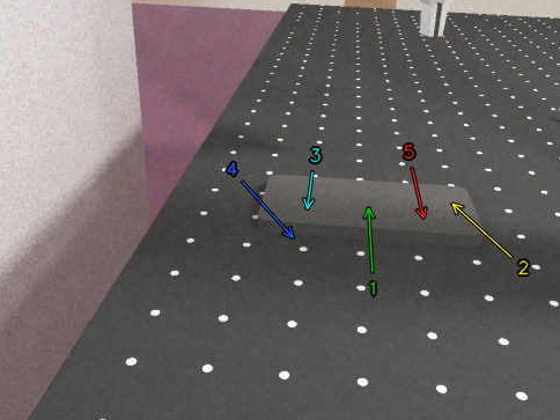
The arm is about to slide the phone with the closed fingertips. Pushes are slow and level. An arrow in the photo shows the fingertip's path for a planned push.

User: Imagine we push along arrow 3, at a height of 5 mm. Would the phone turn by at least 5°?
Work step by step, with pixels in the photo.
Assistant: The push goes from [312, 171] to [307, 208].
In the photo, it goes mostly down.
The center of mass is at [368, 207].
The push's line passes left of the center of mass.
Pushing down, left of the center of mass, turns it counterclockwise.
Answer: Yes.
